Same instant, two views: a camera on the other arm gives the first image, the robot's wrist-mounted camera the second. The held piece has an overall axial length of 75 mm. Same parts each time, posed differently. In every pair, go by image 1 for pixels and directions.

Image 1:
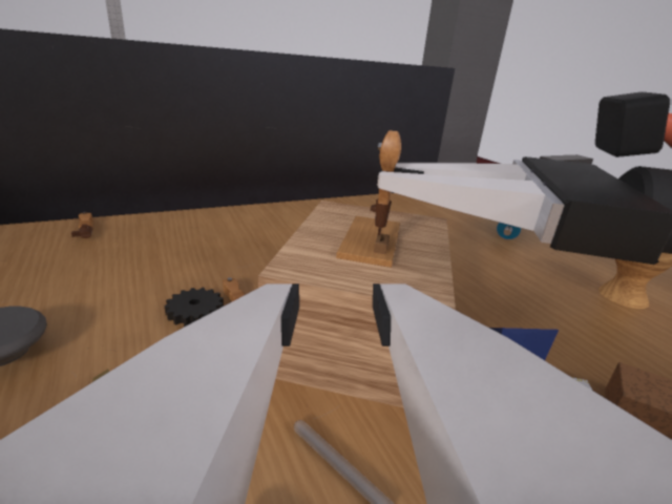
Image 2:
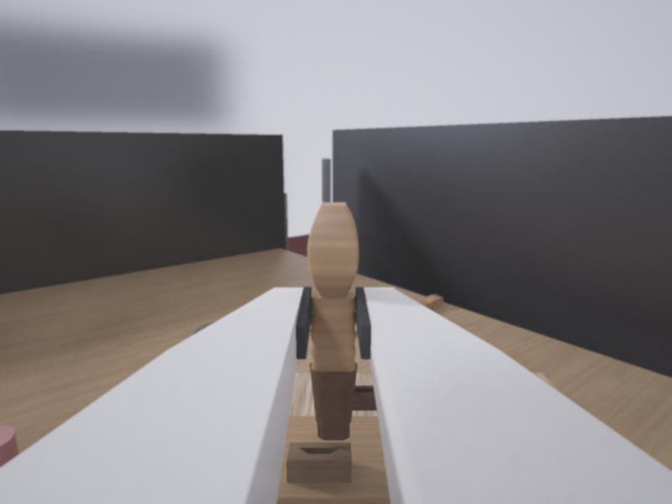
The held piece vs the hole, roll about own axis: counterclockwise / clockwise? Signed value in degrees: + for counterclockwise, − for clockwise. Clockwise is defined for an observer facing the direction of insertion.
-2
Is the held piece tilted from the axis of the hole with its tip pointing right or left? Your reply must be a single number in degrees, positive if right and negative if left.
0
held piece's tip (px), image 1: (379, 233)
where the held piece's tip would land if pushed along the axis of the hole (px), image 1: (379, 235)
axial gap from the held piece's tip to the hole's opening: 1.9 mm

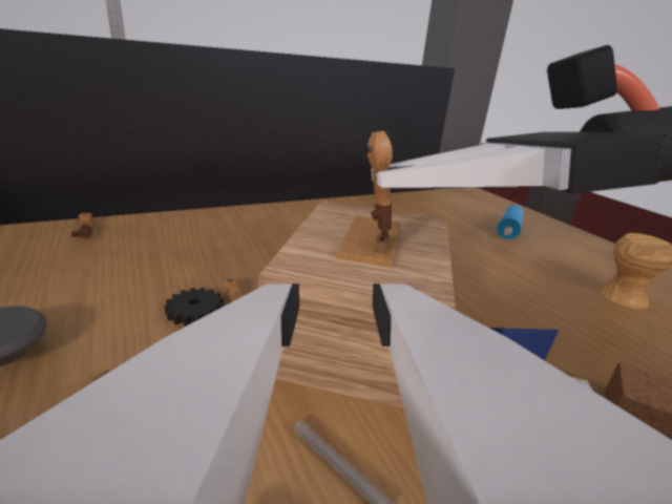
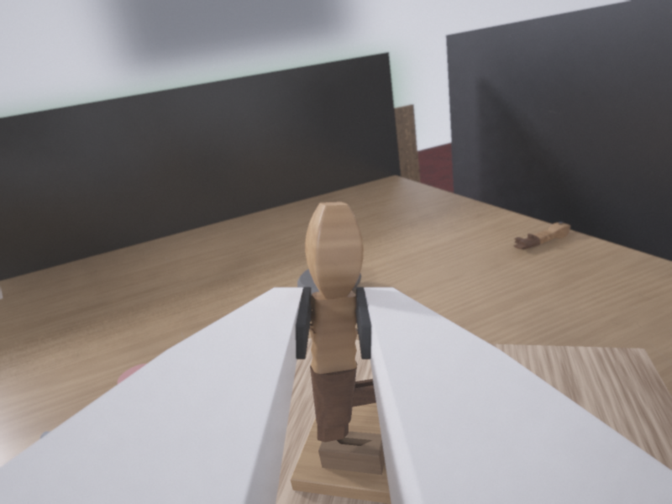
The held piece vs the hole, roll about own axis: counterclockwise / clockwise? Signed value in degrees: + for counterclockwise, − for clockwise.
33
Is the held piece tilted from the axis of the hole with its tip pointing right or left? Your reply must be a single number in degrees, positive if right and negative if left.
11
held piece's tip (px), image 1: (385, 237)
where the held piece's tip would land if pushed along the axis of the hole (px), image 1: (385, 241)
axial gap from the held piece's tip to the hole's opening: 3.0 mm

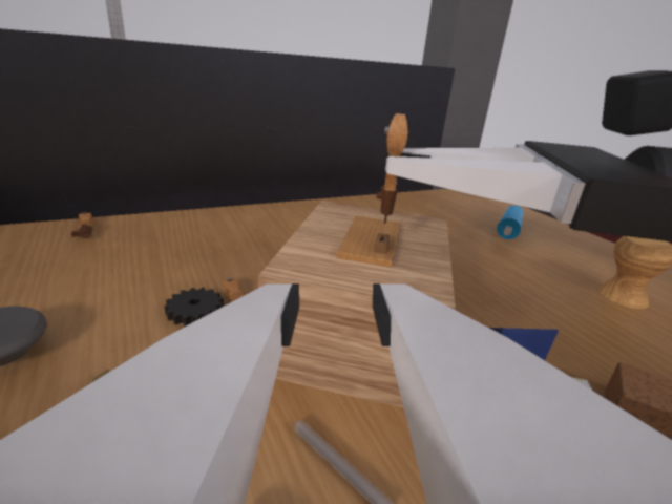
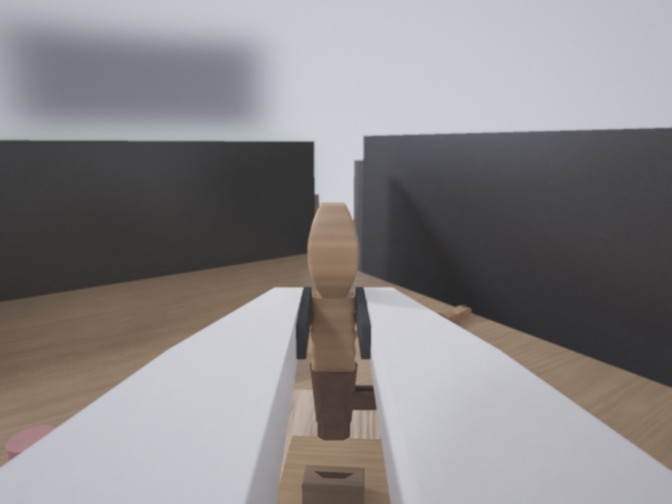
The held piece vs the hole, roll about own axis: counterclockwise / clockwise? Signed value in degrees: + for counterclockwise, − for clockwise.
4
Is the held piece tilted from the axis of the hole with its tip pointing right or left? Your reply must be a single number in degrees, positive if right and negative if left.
0
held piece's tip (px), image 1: (385, 221)
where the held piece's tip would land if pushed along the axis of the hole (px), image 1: (382, 238)
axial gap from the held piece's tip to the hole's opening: 13.8 mm

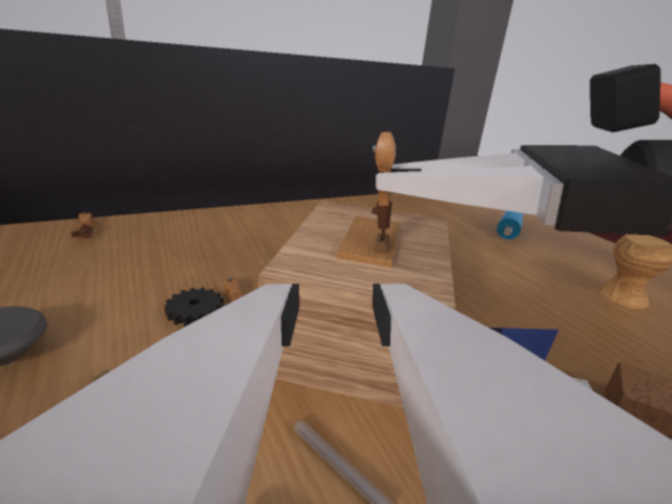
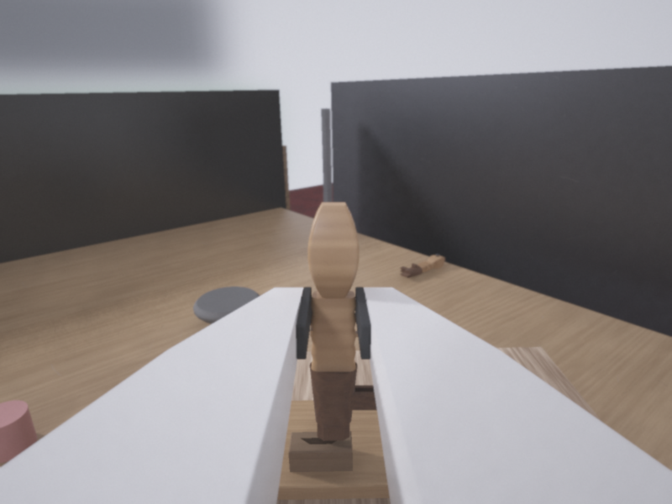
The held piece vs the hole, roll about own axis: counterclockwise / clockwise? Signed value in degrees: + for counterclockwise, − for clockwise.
0
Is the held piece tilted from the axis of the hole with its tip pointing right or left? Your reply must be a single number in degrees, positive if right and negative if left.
6
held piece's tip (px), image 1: (383, 235)
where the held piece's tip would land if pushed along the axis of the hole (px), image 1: (383, 236)
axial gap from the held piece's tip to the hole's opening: 0.9 mm

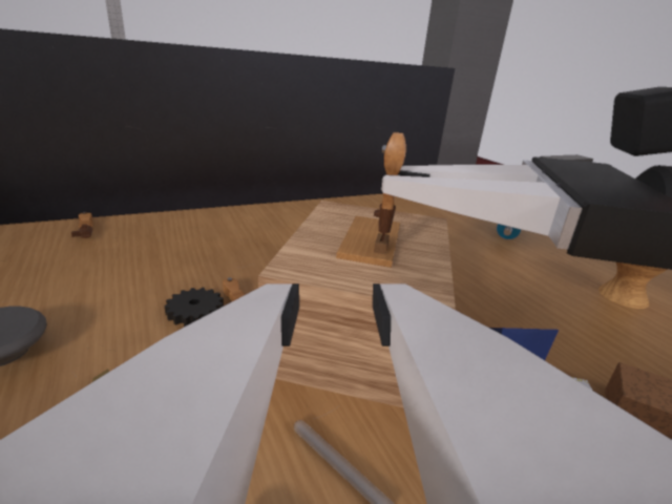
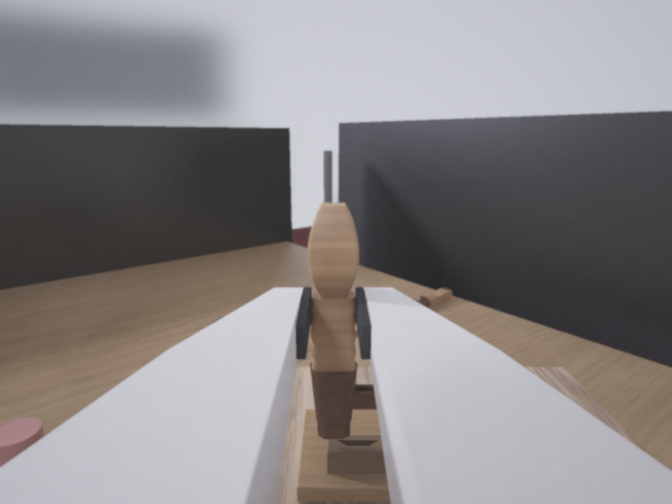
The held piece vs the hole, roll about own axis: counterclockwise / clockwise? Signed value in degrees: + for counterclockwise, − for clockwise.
0
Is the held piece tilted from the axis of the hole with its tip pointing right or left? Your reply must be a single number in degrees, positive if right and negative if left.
0
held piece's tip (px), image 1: (383, 239)
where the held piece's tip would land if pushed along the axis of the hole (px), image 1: (382, 242)
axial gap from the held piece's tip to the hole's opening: 2.9 mm

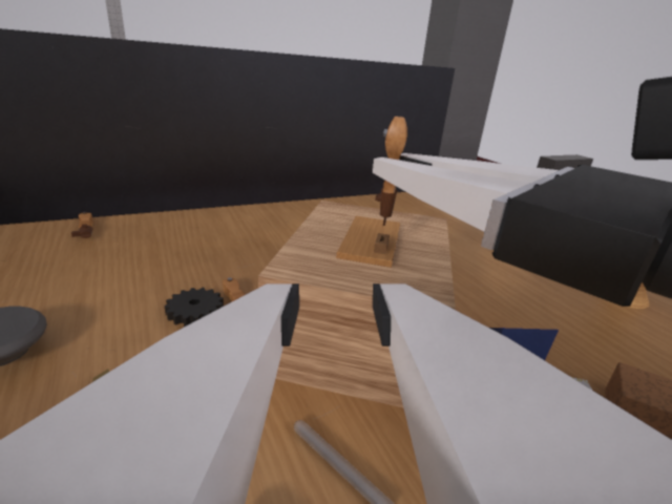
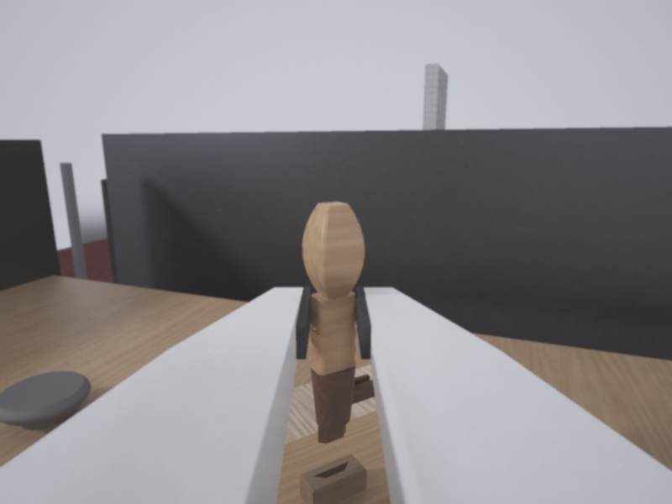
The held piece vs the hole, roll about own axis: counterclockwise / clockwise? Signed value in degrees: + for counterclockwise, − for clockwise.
0
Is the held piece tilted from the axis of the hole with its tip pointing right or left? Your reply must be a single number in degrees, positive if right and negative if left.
0
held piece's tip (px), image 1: (384, 223)
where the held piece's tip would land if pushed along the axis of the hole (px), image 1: (382, 238)
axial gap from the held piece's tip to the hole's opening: 11.9 mm
